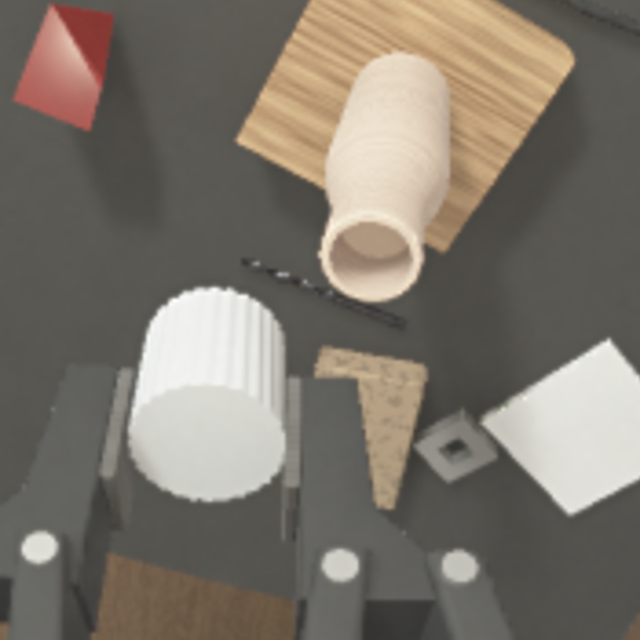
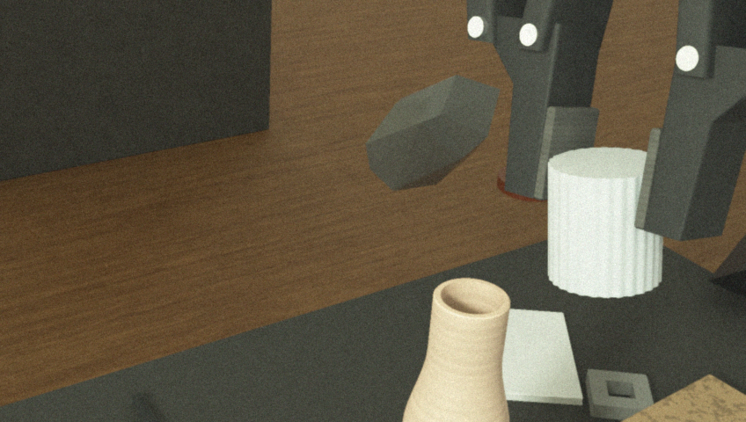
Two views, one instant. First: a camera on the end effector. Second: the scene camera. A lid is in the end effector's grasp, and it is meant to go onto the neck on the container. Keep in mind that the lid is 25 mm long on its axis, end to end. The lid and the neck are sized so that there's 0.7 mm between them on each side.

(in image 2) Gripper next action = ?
Swing the lid's rear end 8.3° to the right and 6.9° toward the viewer, pivoting on its leading end. Move the lid 27.6 mm to the left and 3.2 mm away from the viewer. Then guide it straight on.
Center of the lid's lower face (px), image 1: [215, 346]
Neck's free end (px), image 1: [370, 258]
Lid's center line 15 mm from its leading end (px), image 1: [210, 402]
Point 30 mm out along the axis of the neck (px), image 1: [351, 358]
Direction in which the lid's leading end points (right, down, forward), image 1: [-0.04, -0.54, 0.84]
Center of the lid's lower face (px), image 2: [604, 275]
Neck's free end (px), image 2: [472, 297]
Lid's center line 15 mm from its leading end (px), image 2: [605, 209]
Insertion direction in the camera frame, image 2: [-0.06, 0.89, 0.45]
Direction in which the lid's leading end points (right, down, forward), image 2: [0.05, 0.95, 0.31]
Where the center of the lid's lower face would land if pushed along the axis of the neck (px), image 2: [595, 325]
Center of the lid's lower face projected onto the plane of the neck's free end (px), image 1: [232, 308]
